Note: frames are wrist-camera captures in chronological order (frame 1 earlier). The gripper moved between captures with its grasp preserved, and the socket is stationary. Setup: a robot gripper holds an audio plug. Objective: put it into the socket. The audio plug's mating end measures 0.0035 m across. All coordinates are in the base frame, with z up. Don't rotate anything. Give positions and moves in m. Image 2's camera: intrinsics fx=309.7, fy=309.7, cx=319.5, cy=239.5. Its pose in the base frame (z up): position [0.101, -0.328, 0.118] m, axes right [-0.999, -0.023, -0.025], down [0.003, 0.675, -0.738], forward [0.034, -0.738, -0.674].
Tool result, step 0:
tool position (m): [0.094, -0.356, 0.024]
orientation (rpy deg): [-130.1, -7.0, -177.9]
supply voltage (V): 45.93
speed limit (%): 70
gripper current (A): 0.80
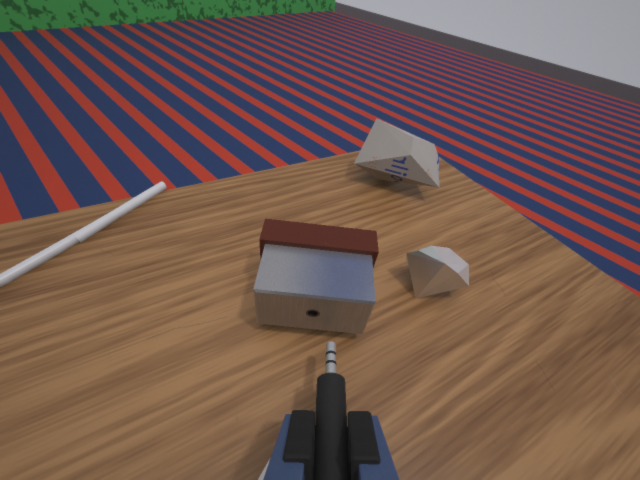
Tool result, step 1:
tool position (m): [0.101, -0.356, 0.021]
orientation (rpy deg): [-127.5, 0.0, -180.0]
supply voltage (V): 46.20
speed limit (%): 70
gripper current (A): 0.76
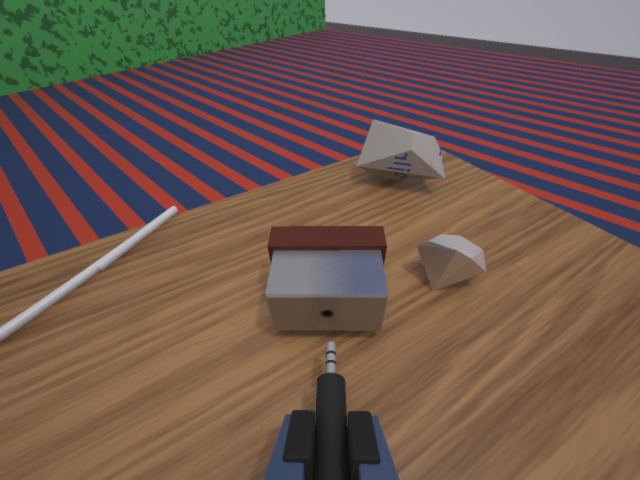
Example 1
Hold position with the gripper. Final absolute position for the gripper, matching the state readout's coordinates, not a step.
[0.101, -0.356, 0.021]
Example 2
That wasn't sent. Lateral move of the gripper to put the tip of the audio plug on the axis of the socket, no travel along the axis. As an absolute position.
[0.102, -0.356, 0.022]
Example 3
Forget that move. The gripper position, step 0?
[0.094, -0.356, 0.024]
